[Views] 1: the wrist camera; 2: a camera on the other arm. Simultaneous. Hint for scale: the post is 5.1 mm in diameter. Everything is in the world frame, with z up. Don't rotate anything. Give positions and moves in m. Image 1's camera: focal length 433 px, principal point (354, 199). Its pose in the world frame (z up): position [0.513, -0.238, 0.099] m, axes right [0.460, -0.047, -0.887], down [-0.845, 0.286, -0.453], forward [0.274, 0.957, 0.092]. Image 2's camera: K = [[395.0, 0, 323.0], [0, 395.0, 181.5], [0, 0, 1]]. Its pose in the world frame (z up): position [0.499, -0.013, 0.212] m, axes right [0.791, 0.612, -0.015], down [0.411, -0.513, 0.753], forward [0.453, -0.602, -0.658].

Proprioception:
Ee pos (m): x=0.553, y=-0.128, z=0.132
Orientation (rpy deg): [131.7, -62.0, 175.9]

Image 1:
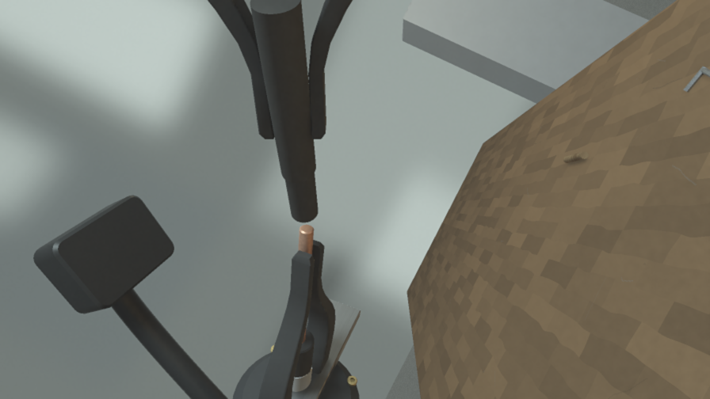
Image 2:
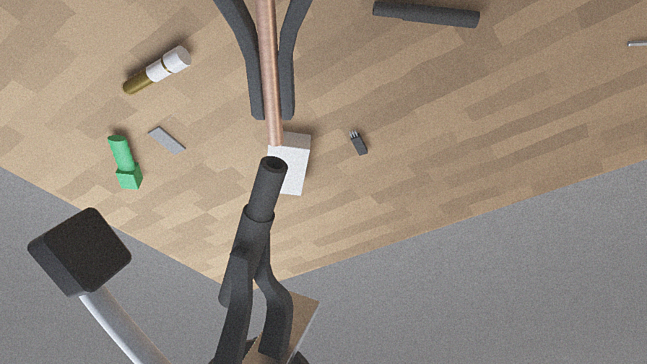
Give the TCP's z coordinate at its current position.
0.132
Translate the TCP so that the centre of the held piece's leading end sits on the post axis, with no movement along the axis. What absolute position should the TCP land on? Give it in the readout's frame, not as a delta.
x=0.554, y=-0.128, z=0.131
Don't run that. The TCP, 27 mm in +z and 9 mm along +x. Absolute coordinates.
x=0.562, y=-0.128, z=0.159
